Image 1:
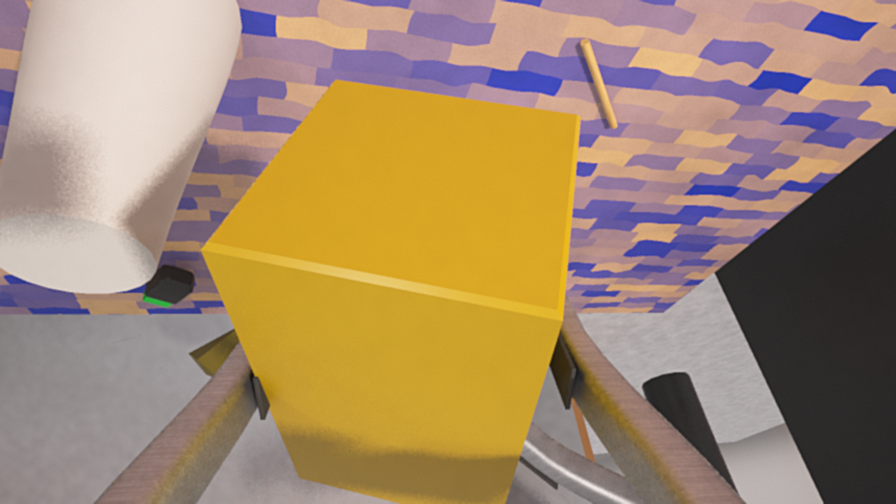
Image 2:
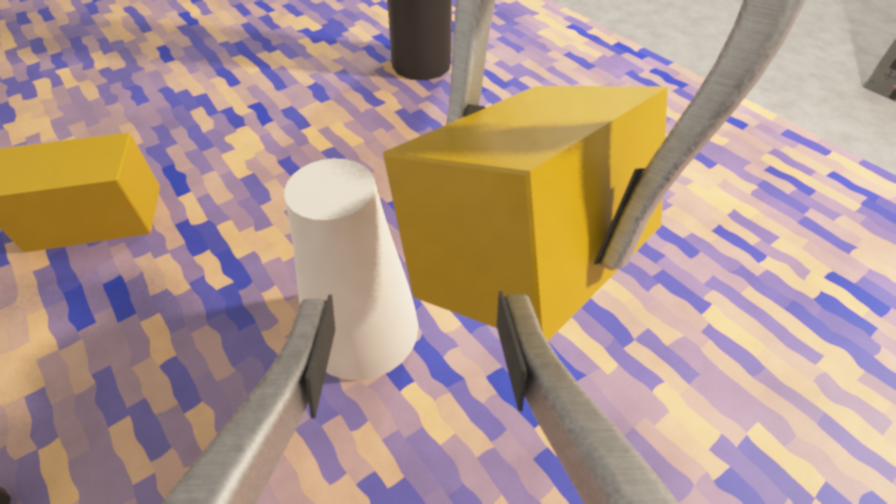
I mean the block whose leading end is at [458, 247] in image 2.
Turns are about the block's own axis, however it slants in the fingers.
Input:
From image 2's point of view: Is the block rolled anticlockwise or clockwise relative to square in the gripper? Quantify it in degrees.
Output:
16° anticlockwise
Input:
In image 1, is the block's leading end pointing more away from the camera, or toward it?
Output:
Away
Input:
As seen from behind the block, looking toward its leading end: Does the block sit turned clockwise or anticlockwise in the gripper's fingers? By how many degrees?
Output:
16° clockwise
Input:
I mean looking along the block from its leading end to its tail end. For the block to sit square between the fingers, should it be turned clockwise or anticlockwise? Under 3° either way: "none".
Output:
Clockwise
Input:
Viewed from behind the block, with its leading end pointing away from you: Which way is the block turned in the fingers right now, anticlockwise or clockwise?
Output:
Clockwise
